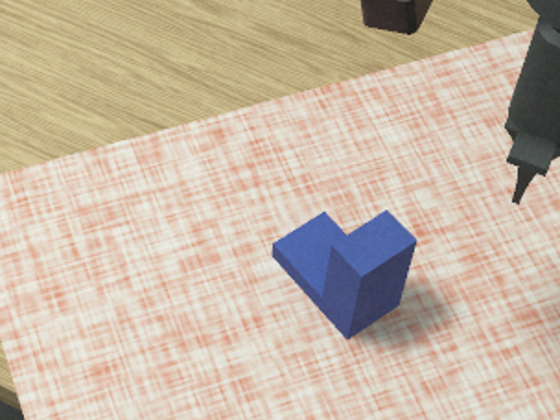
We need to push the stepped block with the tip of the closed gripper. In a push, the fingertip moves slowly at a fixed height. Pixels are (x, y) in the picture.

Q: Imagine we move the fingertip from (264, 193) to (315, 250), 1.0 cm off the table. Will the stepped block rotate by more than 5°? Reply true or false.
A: false
